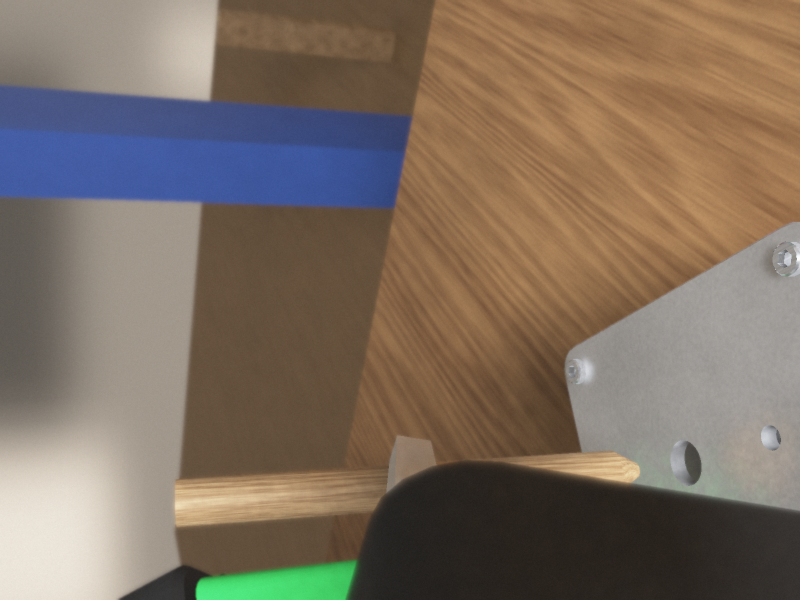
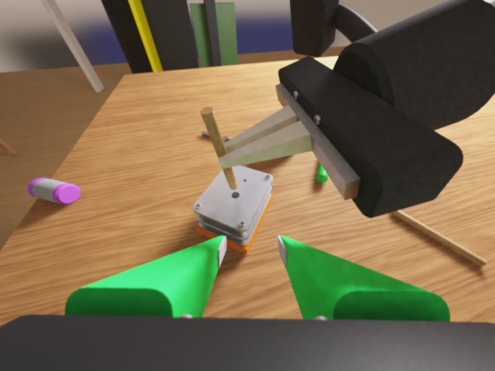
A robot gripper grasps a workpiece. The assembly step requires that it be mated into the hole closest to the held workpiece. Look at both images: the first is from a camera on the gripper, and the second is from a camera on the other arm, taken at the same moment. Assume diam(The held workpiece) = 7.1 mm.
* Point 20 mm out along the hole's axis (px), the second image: [233, 179]
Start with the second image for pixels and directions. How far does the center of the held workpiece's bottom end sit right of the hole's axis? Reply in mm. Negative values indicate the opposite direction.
0
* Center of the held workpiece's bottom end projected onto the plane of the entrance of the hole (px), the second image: [235, 195]
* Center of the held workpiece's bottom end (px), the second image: [234, 188]
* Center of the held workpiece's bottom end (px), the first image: [636, 470]
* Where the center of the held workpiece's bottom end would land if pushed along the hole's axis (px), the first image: [681, 465]
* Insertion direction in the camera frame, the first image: [0.92, -0.01, 0.39]
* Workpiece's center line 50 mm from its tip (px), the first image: [345, 491]
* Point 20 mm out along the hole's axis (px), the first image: [589, 473]
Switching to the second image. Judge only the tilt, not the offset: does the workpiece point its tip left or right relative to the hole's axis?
Right
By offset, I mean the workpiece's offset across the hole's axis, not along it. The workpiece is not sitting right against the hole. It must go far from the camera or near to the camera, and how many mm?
Far from the camera, by 1 mm.
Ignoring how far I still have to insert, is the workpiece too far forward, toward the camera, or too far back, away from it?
It's too far forward.
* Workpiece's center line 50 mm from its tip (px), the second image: [219, 146]
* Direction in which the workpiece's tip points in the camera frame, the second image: [0.13, 0.57, 0.81]
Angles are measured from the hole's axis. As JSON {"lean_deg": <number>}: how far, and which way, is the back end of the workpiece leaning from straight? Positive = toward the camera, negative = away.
{"lean_deg": 7}
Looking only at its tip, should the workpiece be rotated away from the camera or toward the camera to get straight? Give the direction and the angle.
Toward the camera, 7°
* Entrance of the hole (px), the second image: [235, 195]
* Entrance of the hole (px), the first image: [685, 462]
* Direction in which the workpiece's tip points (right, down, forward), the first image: [0.98, -0.02, 0.22]
